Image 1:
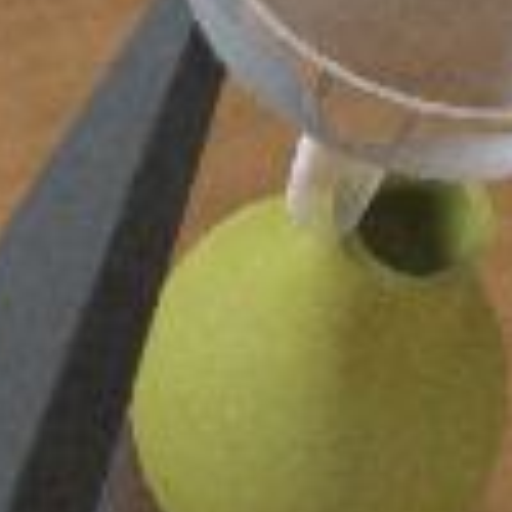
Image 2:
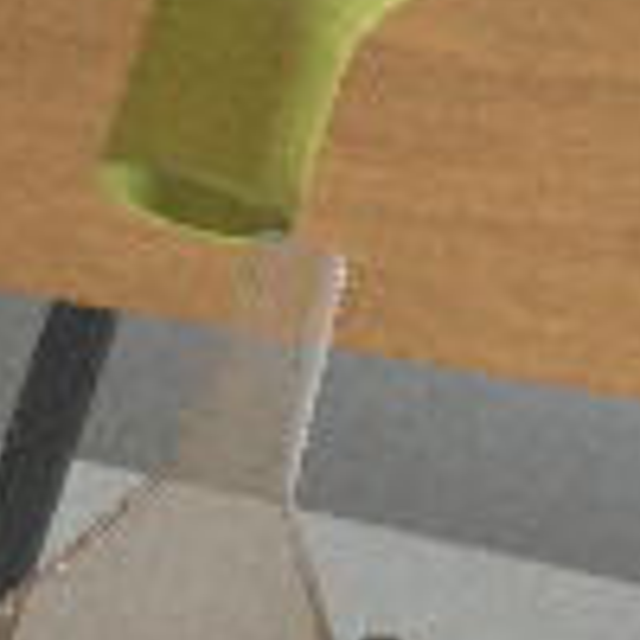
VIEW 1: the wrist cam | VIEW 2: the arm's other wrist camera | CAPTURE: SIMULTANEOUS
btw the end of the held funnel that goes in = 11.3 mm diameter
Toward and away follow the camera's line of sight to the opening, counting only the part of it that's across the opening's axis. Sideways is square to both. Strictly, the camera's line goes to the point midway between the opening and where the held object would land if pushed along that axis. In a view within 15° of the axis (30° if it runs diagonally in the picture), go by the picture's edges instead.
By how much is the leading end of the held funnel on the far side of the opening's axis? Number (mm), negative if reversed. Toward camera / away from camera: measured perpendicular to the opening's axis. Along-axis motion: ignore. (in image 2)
-0.6
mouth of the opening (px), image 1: (414, 214)
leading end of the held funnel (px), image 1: (324, 202)
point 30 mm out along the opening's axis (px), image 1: (482, 86)
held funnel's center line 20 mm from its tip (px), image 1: (360, 115)
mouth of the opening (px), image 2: (192, 204)
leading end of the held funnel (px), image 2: (301, 249)
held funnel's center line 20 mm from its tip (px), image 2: (241, 447)
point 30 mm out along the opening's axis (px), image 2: (96, 500)
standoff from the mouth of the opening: 1.3 mm
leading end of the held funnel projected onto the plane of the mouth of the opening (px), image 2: (304, 237)
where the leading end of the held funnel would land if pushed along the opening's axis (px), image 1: (322, 207)
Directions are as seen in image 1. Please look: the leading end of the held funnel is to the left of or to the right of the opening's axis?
left
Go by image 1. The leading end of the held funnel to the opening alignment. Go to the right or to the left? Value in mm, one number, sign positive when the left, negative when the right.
-10.1
